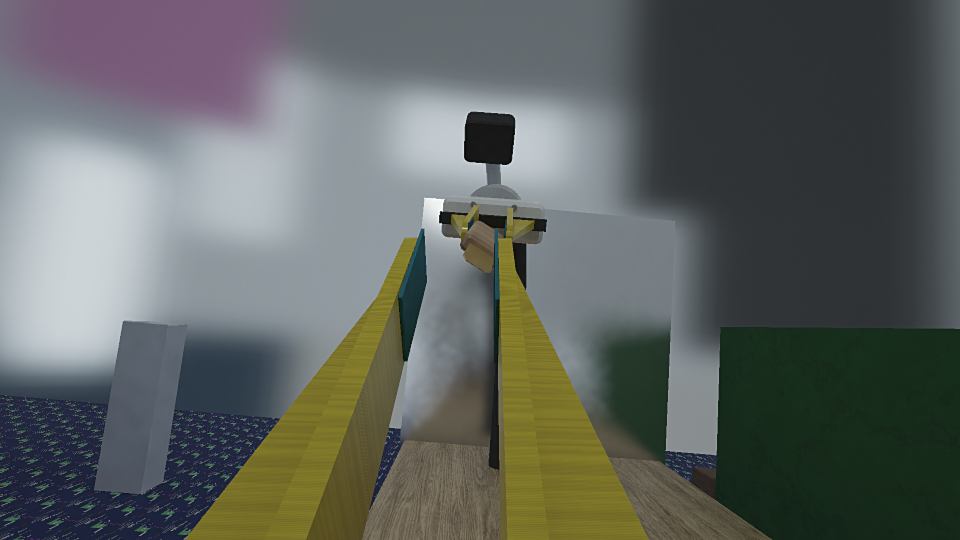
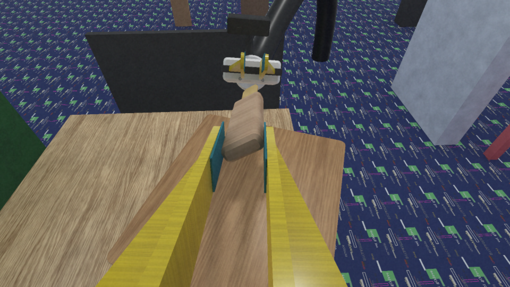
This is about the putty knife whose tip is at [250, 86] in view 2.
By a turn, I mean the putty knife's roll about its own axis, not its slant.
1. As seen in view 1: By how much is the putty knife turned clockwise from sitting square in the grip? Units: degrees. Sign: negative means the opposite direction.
28
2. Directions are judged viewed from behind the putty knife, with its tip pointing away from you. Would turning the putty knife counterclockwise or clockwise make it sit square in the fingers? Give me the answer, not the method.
Clockwise
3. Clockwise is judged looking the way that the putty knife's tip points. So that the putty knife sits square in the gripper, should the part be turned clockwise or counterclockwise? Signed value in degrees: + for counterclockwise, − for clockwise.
-28
